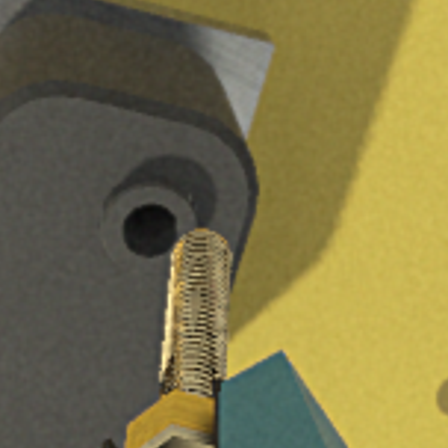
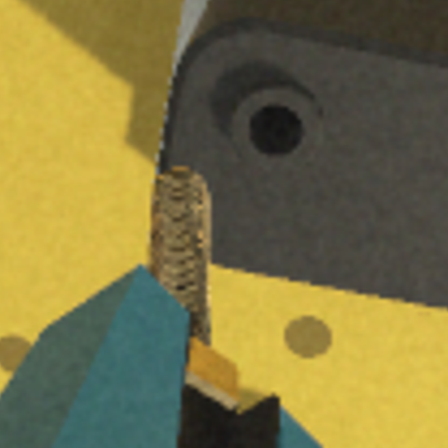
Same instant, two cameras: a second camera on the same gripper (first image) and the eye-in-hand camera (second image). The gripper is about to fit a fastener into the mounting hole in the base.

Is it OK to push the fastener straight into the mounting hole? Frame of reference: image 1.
Not yet. Swing the fastener's rear end 9° to the right and 4° nearer to the camera, pivoting on its leading end. Move the fastener 4.9 mm to the left and 7.1 mm further from the camera. Then push it straight in.
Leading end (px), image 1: (202, 254)
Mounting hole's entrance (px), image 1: (150, 230)
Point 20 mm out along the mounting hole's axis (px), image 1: (165, 301)
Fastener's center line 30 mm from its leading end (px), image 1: (190, 426)
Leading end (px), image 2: (179, 191)
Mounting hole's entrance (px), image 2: (275, 130)
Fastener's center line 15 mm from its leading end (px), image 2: (178, 270)
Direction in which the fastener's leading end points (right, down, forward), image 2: [-0.11, -0.45, 0.89]
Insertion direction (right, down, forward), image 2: [0.01, -0.32, 0.95]
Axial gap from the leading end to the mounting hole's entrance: 26.3 mm
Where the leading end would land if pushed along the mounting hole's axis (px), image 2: (208, 110)
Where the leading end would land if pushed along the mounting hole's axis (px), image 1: (177, 165)
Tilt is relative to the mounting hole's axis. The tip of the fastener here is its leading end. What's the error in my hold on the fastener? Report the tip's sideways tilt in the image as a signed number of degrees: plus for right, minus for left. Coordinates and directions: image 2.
-9°
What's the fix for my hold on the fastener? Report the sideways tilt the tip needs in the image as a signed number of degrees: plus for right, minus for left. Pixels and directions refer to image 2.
9°
